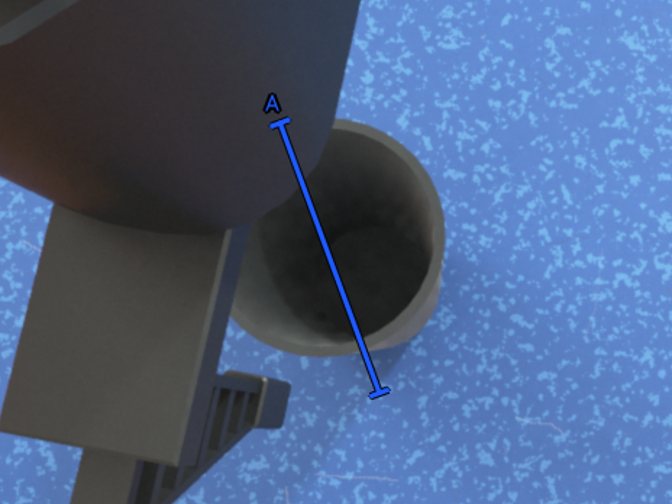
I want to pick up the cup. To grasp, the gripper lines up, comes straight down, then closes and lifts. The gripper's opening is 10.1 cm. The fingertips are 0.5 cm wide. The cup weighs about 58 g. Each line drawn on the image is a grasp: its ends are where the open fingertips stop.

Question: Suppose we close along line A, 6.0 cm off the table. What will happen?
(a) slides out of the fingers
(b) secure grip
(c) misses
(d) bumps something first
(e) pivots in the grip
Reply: b
